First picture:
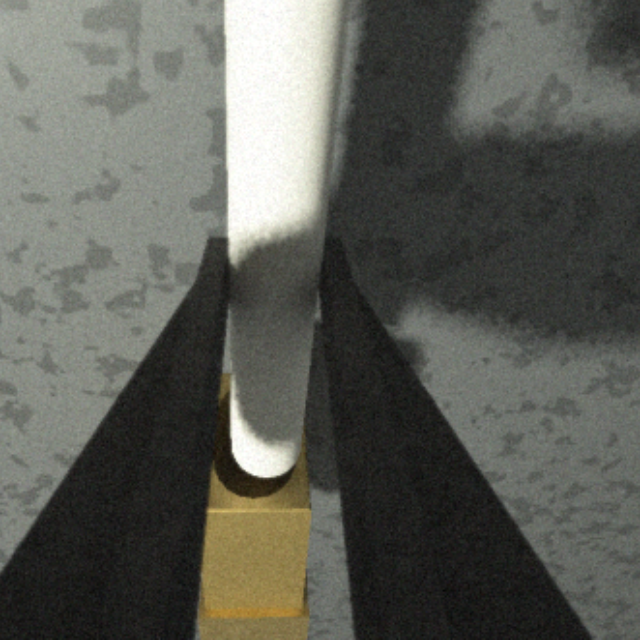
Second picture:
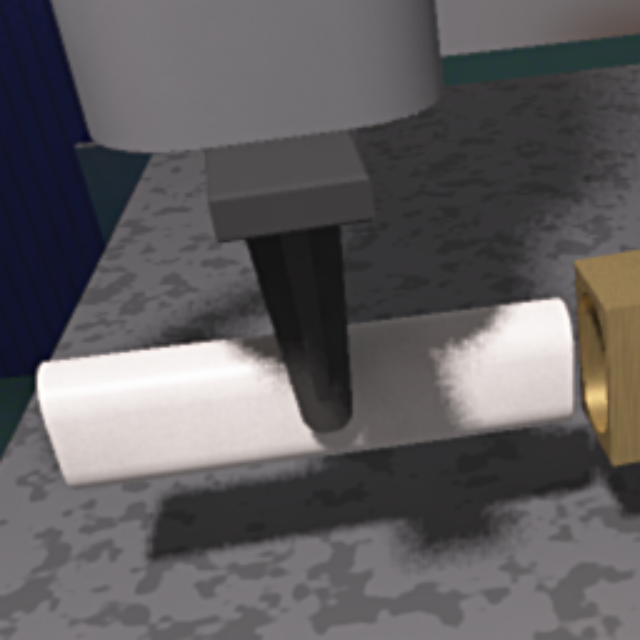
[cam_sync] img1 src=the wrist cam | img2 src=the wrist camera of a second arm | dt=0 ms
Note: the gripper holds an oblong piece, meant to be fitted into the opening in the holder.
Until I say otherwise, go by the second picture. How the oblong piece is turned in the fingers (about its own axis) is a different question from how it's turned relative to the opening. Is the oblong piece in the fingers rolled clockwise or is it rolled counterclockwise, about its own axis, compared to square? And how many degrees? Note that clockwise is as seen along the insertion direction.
0°
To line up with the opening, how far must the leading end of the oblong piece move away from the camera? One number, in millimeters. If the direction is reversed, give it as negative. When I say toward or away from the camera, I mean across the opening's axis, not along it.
-2.3
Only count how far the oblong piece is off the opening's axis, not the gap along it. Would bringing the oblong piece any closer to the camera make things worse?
No
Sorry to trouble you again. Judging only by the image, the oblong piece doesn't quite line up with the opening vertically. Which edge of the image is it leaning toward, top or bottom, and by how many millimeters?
Top, 1.7 mm
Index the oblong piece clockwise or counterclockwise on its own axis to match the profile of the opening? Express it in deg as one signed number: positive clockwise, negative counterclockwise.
-1
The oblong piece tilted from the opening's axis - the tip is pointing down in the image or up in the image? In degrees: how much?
Down, 3°
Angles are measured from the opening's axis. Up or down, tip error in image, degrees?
Down 3°
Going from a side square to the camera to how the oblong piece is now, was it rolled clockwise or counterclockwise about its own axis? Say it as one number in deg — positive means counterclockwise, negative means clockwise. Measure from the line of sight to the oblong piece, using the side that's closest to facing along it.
-29
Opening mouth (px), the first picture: (255, 432)
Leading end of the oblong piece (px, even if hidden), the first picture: (266, 420)
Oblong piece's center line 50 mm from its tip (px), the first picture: (274, 261)
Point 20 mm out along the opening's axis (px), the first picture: (255, 377)
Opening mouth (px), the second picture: (593, 363)
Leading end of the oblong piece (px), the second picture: (565, 360)
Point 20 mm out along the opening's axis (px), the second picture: (500, 380)
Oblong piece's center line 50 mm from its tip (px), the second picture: (329, 392)
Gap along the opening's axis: 5.3 mm
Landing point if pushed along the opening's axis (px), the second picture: (589, 356)
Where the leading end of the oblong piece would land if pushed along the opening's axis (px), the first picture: (266, 433)
